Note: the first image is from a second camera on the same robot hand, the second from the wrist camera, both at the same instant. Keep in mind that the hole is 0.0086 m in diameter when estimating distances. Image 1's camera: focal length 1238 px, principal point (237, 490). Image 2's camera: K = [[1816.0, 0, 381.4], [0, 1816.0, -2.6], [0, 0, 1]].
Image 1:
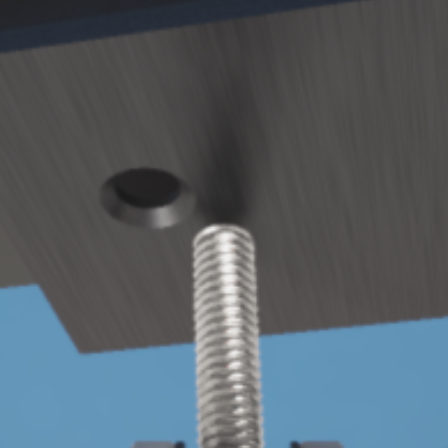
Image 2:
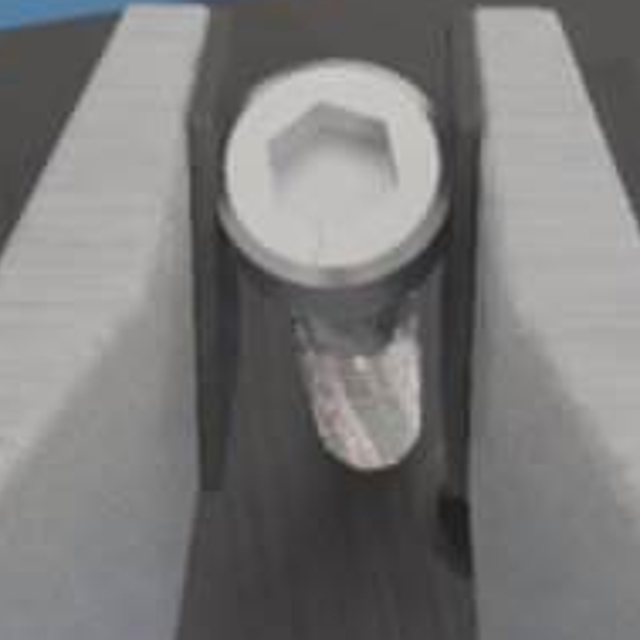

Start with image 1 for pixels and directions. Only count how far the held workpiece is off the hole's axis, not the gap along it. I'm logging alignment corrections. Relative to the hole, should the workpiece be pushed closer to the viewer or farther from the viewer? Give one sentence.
It should be pushed closer to the viewer.

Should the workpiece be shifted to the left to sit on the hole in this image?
Yes

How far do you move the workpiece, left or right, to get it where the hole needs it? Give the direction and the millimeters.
9.9 mm left

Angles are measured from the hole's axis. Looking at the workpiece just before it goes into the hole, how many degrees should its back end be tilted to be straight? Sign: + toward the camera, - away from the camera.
-2°

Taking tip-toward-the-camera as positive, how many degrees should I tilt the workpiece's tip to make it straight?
2 degrees

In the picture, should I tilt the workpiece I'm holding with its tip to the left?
No

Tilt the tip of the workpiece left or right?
Right

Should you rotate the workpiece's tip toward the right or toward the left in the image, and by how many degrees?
Toward the right, 2°
